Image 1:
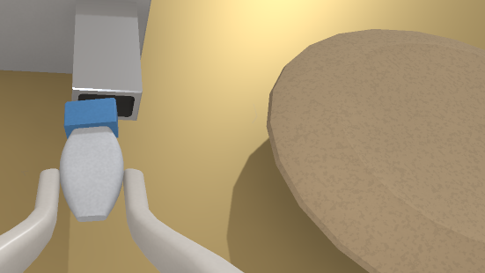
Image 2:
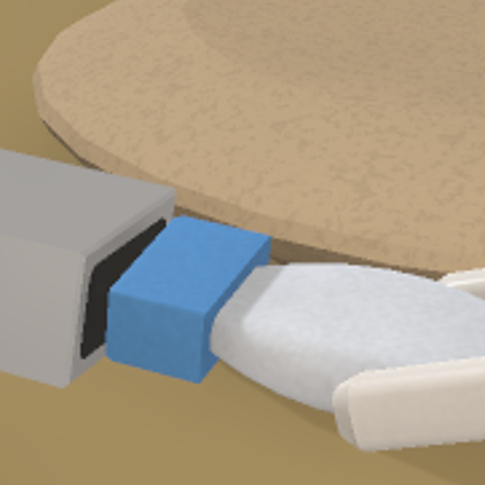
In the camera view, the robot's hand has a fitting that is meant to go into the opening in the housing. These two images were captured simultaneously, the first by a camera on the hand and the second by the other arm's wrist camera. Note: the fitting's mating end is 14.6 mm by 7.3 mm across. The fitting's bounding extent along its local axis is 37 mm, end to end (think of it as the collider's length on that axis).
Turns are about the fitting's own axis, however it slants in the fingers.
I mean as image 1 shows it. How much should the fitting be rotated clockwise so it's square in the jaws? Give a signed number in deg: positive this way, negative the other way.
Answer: +7
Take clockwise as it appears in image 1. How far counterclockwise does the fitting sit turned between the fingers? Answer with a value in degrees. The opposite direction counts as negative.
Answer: +7
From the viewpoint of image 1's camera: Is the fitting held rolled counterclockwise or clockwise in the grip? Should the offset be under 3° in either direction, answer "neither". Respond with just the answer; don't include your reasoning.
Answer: counterclockwise
